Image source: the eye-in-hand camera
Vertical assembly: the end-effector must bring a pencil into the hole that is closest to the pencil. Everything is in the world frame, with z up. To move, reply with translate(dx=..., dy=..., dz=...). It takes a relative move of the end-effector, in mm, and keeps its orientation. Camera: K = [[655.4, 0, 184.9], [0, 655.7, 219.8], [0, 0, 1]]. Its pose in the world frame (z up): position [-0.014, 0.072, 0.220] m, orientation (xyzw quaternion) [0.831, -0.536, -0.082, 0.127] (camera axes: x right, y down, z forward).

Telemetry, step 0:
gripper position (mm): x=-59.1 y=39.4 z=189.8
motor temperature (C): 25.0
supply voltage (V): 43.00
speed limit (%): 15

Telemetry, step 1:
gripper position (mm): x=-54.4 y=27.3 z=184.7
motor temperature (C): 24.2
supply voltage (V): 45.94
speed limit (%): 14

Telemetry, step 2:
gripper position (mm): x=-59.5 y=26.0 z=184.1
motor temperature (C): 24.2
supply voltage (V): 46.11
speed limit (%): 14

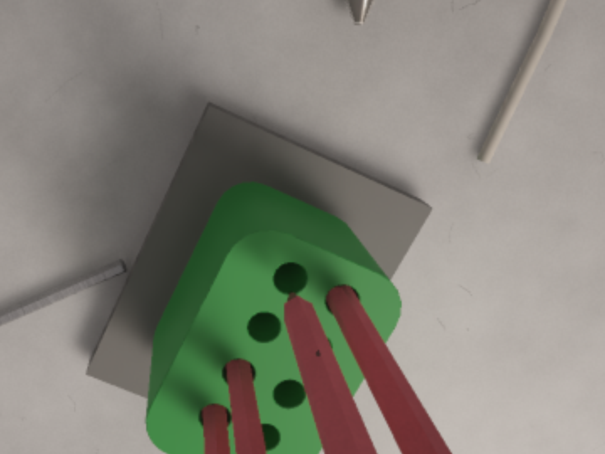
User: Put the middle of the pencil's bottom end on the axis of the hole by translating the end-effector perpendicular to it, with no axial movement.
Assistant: translate(dx=1.3, dy=-0.3, dz=0.0)
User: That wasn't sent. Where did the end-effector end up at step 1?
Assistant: x=-54.4 y=27.3 z=184.7
